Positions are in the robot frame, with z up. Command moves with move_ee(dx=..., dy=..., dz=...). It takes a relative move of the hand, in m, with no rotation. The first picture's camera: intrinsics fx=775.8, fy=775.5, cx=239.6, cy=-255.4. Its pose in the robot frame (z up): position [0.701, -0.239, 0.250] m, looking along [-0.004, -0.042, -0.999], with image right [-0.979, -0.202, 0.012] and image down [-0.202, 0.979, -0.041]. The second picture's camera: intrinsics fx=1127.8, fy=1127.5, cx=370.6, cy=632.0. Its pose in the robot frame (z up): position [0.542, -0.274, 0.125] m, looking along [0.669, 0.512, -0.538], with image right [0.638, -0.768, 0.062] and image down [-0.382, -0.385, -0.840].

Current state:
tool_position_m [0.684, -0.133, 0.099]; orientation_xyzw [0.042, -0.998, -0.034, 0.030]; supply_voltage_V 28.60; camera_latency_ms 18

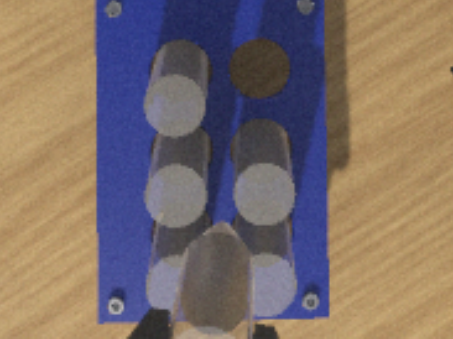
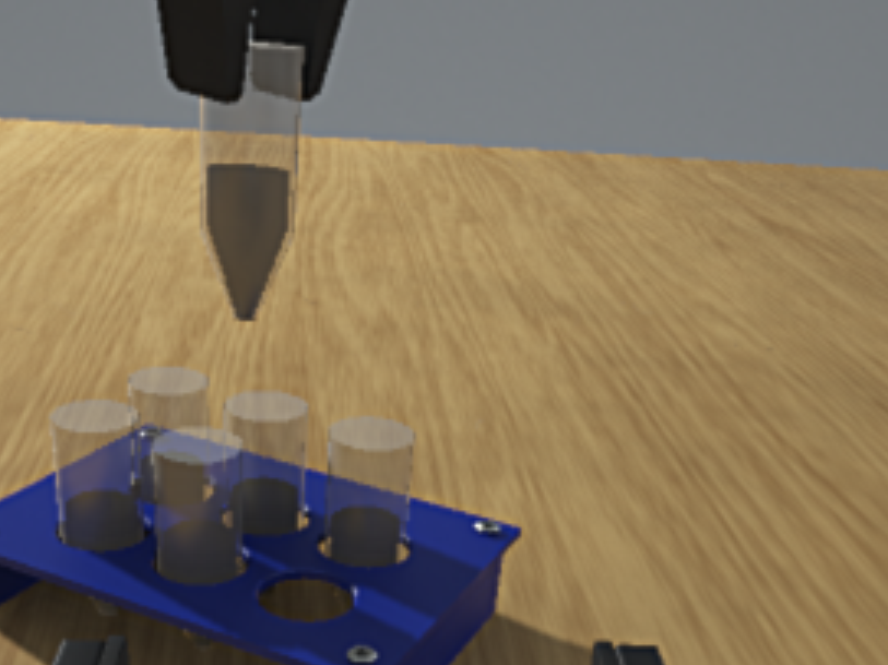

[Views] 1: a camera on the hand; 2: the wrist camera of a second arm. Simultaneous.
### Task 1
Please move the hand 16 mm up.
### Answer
move_ee(dx=0.000, dy=0.000, dz=0.016)
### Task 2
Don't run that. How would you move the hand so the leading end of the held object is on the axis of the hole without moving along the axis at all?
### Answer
move_ee(dx=-0.006, dy=-0.022, dz=0.000)
